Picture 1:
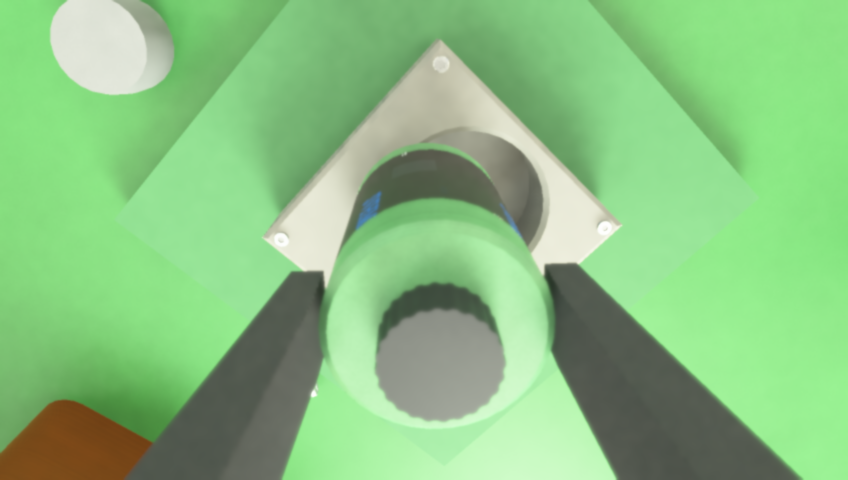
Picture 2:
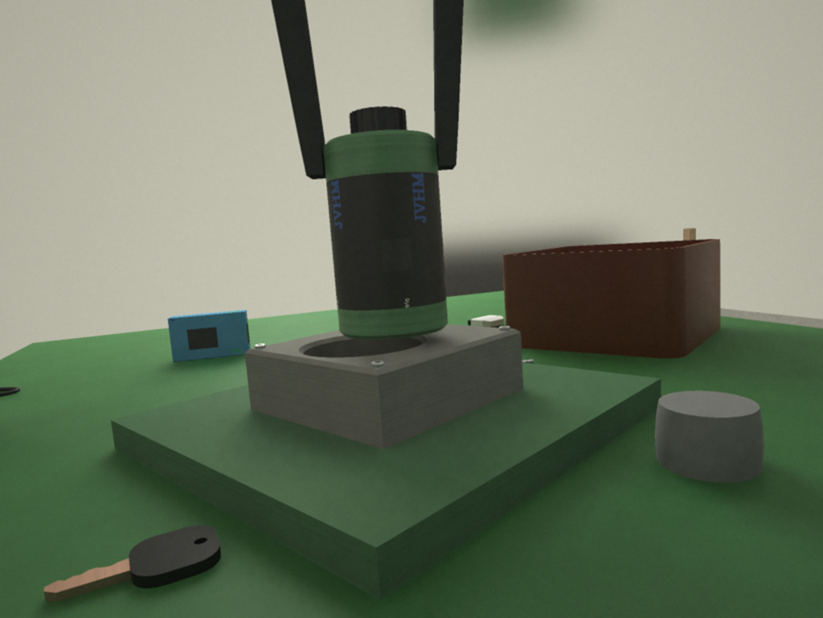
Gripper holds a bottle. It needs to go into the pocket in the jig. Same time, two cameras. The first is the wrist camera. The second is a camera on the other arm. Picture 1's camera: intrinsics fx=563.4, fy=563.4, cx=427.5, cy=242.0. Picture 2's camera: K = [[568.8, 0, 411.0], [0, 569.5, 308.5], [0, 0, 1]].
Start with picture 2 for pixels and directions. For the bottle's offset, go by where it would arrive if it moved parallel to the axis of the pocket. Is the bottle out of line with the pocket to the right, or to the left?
right
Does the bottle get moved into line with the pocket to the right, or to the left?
left
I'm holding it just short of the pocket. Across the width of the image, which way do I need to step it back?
To the left.
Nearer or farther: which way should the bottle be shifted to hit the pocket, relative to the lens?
Farther
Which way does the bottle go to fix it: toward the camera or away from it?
Away from the camera, 1.6 mm.
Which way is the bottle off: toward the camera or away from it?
Toward the camera, 1.6 mm.
